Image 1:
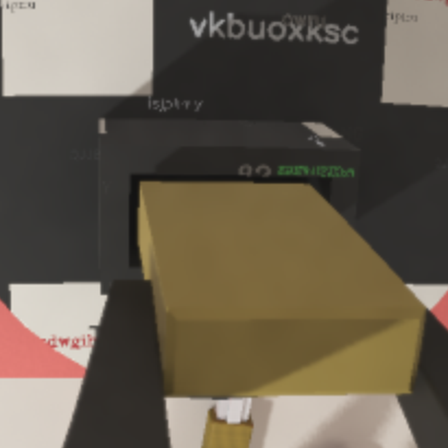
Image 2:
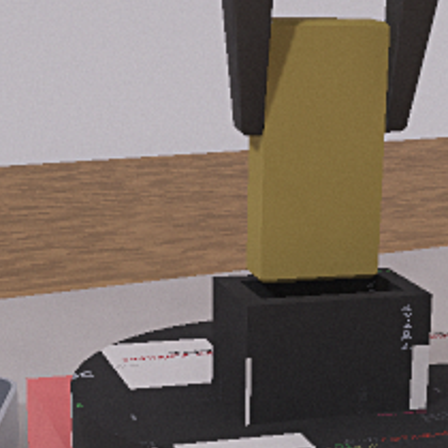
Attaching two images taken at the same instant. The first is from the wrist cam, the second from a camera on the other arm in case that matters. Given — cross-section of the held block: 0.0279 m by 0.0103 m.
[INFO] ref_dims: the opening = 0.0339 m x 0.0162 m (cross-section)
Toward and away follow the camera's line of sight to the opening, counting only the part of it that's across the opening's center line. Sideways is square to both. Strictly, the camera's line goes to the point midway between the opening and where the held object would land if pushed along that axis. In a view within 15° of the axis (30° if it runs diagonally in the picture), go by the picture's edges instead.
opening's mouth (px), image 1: (230, 222)
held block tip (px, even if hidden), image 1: (223, 211)
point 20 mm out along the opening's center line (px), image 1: (250, 260)
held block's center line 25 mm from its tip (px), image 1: (249, 260)
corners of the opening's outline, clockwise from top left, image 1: (129, 174), (331, 177), (324, 268), (128, 267)
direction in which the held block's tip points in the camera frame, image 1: [-0.01, -0.40, 0.92]
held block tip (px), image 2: (312, 275)
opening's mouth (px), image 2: (321, 285)
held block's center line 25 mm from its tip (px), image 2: (315, 165)
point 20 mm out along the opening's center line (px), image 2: (324, 197)
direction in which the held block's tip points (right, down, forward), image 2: [-0.04, 0.94, 0.32]
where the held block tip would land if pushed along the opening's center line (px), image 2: (311, 283)
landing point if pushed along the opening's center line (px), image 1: (222, 208)
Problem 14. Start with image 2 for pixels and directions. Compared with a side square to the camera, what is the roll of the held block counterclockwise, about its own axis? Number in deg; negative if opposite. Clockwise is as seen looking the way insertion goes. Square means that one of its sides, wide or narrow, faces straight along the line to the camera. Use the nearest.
+21
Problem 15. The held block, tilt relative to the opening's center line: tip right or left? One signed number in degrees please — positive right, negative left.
0
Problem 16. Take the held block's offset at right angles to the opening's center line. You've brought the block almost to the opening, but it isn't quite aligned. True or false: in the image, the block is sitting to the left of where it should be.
True
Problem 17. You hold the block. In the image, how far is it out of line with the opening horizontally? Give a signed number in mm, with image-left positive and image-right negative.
+2.2 mm
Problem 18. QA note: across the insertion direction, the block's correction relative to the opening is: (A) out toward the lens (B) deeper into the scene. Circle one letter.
A
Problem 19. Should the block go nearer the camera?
Yes
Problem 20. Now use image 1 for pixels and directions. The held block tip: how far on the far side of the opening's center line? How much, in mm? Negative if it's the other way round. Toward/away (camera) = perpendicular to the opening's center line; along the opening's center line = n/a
-2.8
